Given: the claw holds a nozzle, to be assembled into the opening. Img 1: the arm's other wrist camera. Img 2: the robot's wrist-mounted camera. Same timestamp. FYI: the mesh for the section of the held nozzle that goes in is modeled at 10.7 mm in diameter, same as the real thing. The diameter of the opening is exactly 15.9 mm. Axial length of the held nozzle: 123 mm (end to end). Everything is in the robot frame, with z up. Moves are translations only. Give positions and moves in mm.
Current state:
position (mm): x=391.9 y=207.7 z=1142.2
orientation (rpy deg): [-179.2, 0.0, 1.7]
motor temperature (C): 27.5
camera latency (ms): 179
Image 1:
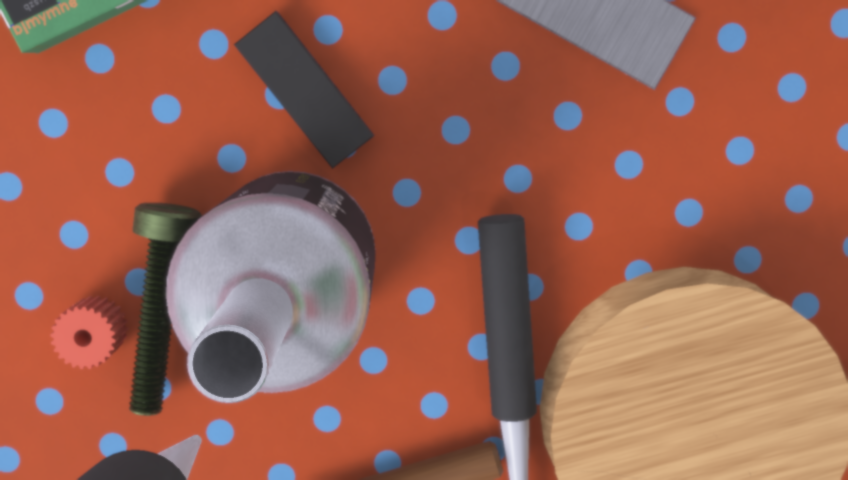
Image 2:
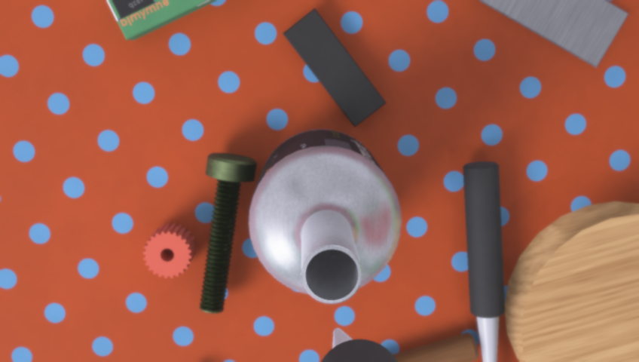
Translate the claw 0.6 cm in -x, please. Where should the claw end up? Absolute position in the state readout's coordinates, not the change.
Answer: x=385.9 y=207.7 z=1142.2
